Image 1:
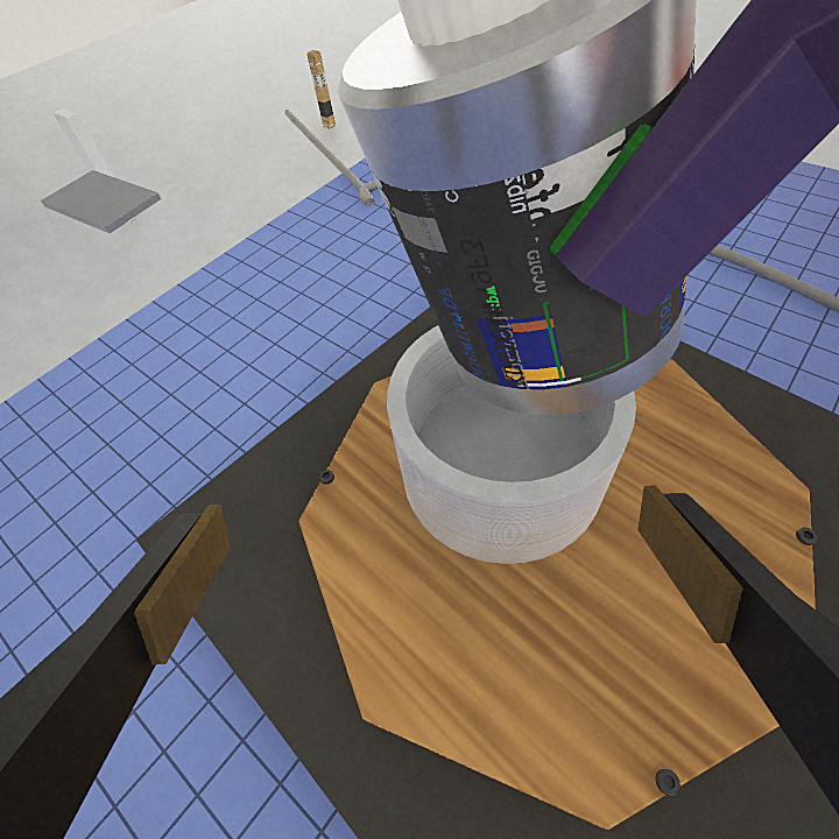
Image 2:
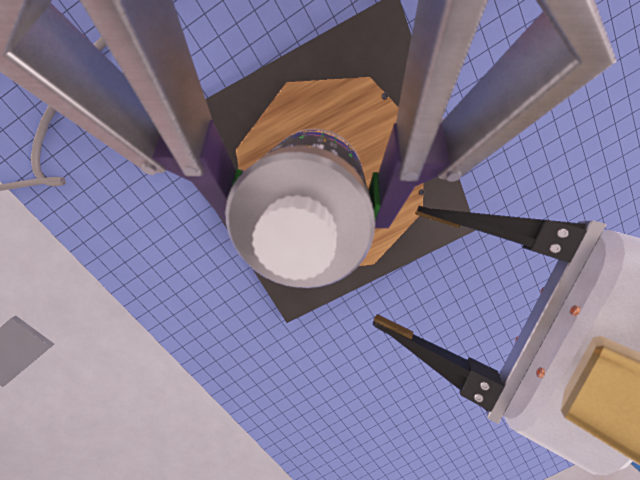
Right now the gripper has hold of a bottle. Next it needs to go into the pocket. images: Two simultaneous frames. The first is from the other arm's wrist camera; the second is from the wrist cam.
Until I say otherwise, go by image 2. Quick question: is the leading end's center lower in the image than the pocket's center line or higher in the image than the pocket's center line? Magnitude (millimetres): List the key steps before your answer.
Leading end at (315,177), pocket at (315,198)
Gap along the axis ≈ 17.9 mm
Pushed straight in, it lands at (314,176)
Its miss has a component of 21.9 px toward the top of the picture
Scale that way ≈ 1.37 px/mm
Offset = 21.9 / 1.37 = 16.0 mm
Answer: 16.0 mm higher
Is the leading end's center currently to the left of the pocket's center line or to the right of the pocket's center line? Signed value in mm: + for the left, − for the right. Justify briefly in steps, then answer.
Leading end at (315,177), pocket at (315,198)
Gap along the axis ≈ 17.9 mm
Pushed straight in, it lands at (314,176)
Its miss has a component of 0.9 px to the left
Scale that way ≈ 1.34 px/mm
Offset = 0.9 / 1.34 = 0.7 mm
Answer: 0.7
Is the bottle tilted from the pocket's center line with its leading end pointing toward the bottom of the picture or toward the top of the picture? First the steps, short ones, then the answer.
Leading end at (315,177)
50 mm back along its center line: (307,205)
If it were straight, that would be at (321,182)
The difference has a component of 23.2 px toward the bottom of the picture
At about 2.03 px/mm, that's 23.2 / 2.03 = 11.4 mm
Its tail end leans asin(11.4 / 50) = 13° that way, so its leading end points toward the top of the picture
Answer: up
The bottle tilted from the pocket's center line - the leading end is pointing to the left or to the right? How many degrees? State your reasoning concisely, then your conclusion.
Leading end at (315,177)
50 mm back along its center line: (307,205)
If it were straight, that would be at (321,182)
The difference has a component of 14.8 px to the left
At about 2.01 px/mm, that's 14.8 / 2.01 = 7.4 mm
Its tail end leans asin(7.4 / 50) = 9° that way, so its leading end points to the right
Answer: 9° right
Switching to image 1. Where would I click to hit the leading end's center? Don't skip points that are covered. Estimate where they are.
(561,332)
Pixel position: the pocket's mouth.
(507,391)
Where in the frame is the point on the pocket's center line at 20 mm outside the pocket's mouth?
(511,345)
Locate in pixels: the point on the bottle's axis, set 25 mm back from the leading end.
(546,260)
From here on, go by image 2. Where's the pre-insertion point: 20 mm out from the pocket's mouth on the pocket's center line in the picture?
(317,202)
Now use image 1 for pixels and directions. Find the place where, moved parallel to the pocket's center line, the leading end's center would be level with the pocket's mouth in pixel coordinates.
(553,374)
